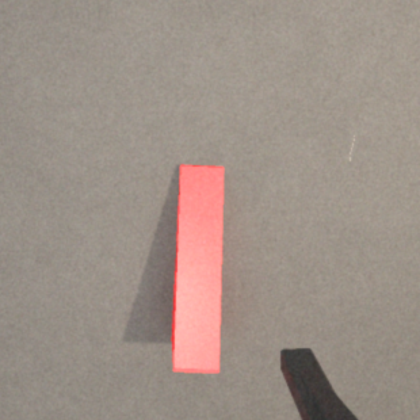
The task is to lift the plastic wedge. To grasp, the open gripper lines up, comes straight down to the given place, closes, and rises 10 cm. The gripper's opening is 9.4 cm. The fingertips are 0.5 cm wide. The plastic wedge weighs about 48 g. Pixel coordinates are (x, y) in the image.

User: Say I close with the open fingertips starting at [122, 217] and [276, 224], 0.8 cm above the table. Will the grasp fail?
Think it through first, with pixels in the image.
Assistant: Way in: clear.
The fingers overlap it by 0.4 cm from their tips.
Width at the pads: 2.5 cm
Once gripped, the pads press on it head-on.
Weight: about 48 g
Center of mass: [196, 286], 4.1 cm horizontally from the middle of where it's gripped
The pads can hold that.
Answer: No
